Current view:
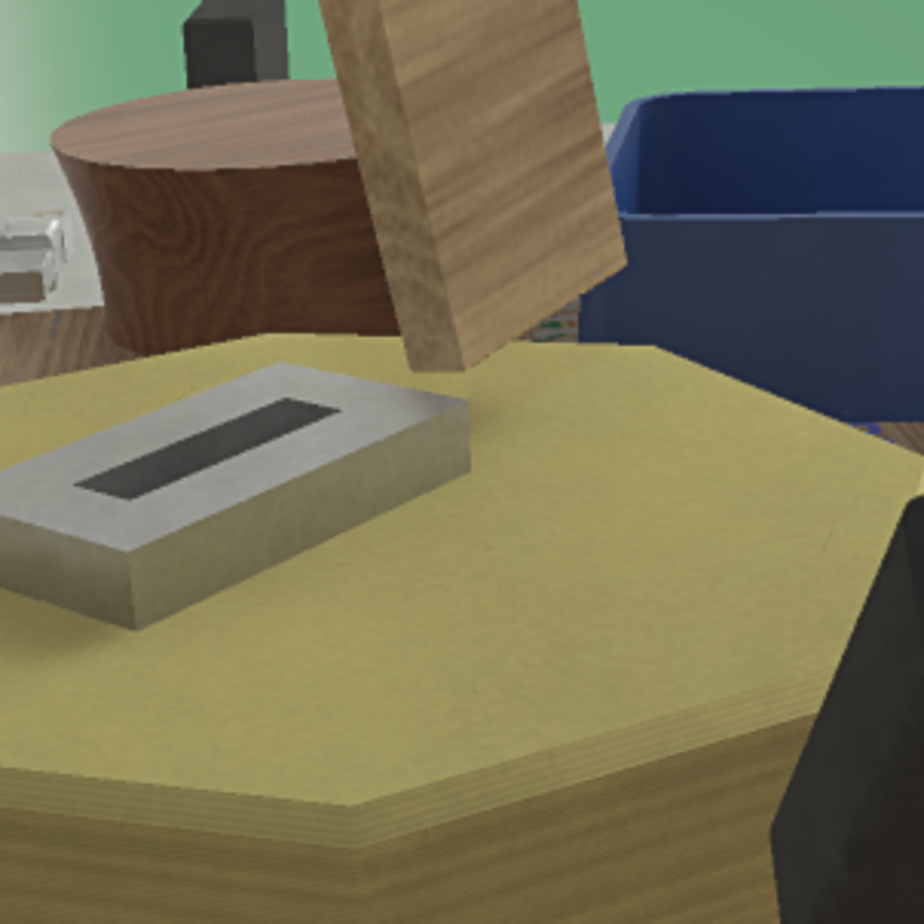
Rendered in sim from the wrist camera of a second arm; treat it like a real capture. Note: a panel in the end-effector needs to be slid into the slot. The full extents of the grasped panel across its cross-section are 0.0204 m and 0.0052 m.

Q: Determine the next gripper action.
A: Tilt the panel's top 12 degrees right, pivoting on its tip. Move the panel 22.1 mm left and 19.6 mm closer to the camera. Then push it straight in.
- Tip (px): (521, 318)
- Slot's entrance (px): (212, 446)
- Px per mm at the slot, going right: 14.9
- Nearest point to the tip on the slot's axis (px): (209, 419)
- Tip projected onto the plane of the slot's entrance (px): (521, 342)
